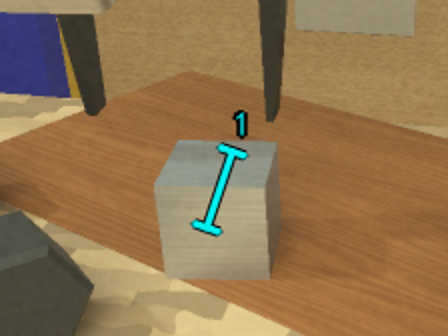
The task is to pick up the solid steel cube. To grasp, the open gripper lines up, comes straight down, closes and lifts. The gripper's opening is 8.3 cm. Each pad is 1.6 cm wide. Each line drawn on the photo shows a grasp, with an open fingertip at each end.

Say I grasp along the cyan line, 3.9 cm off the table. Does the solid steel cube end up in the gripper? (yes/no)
yes
